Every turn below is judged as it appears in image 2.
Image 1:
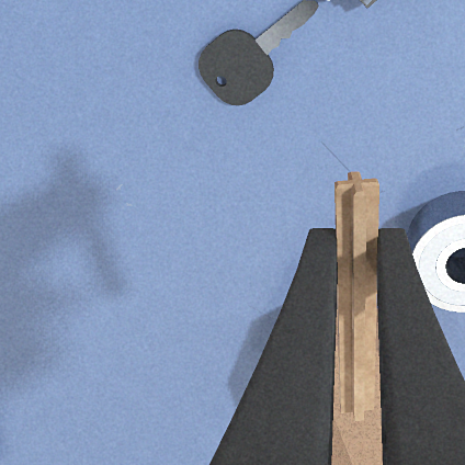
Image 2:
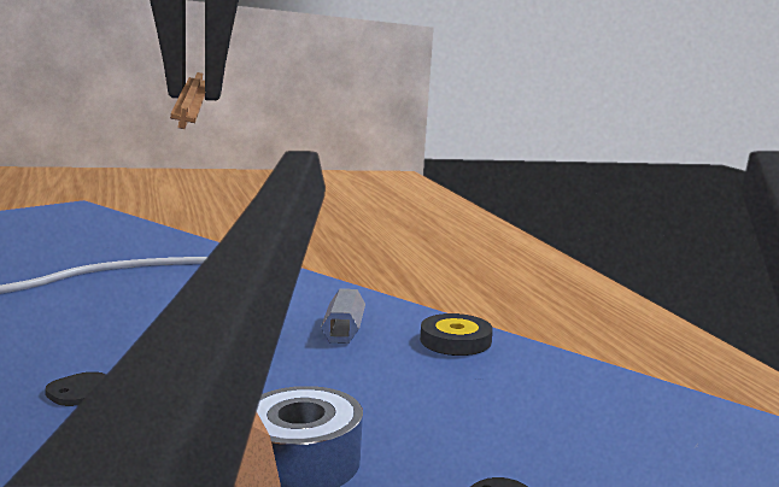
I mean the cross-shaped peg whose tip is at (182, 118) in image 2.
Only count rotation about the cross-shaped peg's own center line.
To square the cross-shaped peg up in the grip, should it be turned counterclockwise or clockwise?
Counterclockwise
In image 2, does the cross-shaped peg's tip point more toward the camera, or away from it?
Toward
